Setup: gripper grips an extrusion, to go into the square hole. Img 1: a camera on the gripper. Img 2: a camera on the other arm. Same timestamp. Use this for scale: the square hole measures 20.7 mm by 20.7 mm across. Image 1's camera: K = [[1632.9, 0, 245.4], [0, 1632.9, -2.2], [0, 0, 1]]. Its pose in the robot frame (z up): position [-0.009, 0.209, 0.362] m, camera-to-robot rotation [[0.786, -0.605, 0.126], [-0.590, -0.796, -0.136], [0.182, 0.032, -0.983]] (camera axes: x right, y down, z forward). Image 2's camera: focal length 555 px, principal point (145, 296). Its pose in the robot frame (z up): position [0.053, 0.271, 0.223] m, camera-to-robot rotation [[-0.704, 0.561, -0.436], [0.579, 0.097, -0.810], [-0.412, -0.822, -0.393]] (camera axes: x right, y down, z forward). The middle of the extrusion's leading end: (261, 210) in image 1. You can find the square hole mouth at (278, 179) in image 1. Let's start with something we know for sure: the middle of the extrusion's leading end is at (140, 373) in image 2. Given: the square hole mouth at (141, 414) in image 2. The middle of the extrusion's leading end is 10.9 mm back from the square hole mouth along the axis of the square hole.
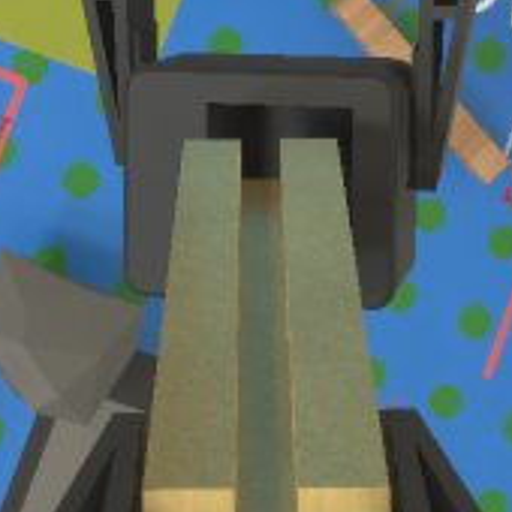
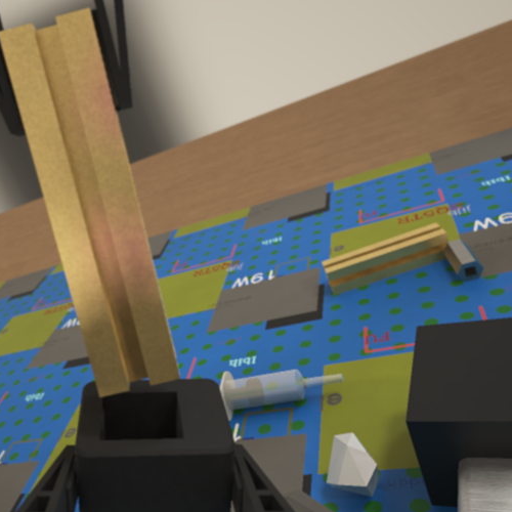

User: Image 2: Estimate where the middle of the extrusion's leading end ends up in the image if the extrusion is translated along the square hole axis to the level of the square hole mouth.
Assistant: (140, 409)
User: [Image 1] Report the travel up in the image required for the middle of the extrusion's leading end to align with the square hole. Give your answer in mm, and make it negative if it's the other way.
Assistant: 2.4
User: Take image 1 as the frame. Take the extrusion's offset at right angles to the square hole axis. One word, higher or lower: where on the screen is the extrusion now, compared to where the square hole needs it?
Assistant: lower
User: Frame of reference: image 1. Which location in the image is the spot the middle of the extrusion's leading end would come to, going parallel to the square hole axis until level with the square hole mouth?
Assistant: (278, 196)
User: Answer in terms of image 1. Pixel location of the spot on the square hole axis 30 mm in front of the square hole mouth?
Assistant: (225, 218)
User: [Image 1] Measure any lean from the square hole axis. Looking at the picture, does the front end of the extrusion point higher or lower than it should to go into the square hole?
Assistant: higher
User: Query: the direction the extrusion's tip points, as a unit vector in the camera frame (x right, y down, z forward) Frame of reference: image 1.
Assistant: [0.00, -0.25, 0.97]
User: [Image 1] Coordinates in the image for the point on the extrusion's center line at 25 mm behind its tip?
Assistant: (262, 291)
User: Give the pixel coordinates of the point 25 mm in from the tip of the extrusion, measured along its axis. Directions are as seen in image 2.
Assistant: (116, 281)
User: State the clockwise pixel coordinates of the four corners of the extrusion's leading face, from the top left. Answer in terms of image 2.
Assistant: (105, 369), (175, 352), (180, 378), (99, 397)
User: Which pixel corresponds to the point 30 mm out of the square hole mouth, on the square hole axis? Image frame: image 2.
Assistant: (139, 310)
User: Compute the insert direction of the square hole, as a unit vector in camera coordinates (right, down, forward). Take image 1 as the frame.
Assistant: [0.23, -0.05, 0.97]
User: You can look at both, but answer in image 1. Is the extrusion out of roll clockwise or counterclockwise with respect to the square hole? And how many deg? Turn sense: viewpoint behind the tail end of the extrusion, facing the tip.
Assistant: 0.0°
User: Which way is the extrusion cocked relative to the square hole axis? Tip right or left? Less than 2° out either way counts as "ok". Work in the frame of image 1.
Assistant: Left
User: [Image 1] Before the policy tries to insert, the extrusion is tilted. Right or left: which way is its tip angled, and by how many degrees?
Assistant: Left, 13.0 degrees
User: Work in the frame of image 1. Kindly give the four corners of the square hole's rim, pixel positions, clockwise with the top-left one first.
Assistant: (206, 102), (353, 107), (351, 257), (206, 249)
